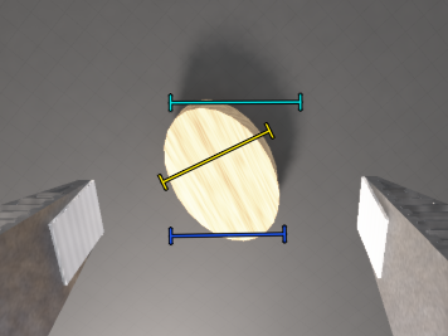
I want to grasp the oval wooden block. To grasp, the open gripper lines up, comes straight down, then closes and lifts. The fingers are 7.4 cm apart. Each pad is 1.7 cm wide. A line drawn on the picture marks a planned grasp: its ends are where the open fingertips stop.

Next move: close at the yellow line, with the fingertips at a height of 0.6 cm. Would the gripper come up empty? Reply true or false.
false
